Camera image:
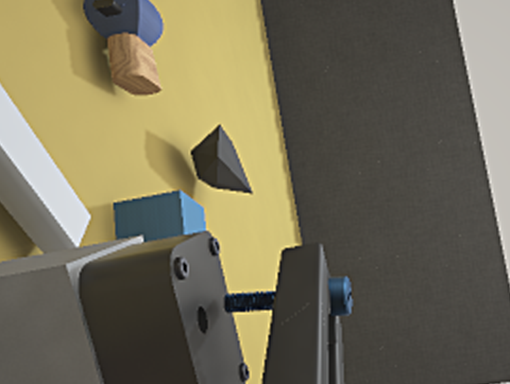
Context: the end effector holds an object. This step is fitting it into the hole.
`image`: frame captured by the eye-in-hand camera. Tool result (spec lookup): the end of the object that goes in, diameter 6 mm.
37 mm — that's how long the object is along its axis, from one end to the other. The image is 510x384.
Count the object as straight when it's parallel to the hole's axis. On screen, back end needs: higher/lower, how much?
Higher, 6.3°

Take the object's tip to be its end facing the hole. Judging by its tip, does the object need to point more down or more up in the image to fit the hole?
down

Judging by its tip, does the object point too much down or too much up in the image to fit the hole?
up

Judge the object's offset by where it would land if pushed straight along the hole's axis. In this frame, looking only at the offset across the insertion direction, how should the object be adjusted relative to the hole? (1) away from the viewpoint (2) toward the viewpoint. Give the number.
2

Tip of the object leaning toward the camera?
No

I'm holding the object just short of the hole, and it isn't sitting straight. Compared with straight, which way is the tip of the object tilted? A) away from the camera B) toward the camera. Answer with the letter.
A

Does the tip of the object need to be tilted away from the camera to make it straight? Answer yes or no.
no

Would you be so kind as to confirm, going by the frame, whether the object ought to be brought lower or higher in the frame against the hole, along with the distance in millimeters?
Lower, 3 mm

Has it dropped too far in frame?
No

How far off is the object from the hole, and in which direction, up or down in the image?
3 mm up
